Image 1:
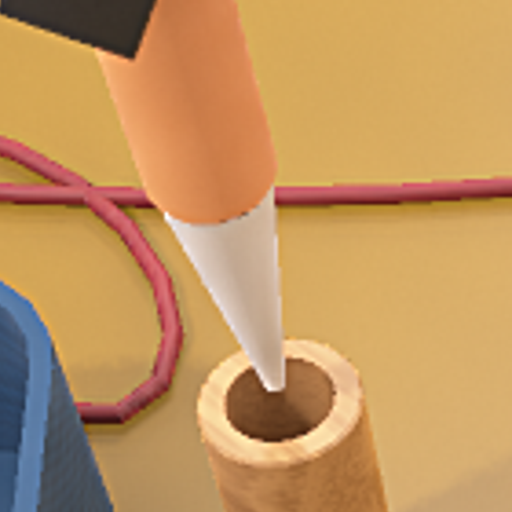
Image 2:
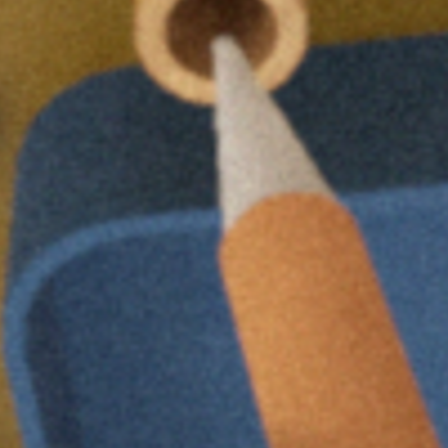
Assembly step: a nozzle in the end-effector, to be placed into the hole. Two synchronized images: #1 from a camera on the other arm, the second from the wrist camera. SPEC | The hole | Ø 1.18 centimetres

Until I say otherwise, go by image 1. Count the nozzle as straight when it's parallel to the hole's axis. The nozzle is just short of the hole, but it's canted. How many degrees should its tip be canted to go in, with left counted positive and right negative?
+2°
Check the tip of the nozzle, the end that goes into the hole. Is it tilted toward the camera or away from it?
Away from it
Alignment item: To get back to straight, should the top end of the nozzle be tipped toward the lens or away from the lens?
The top end should be tipped 7° away from the lens.
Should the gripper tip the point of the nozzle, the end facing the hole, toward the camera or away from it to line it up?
Toward the camera
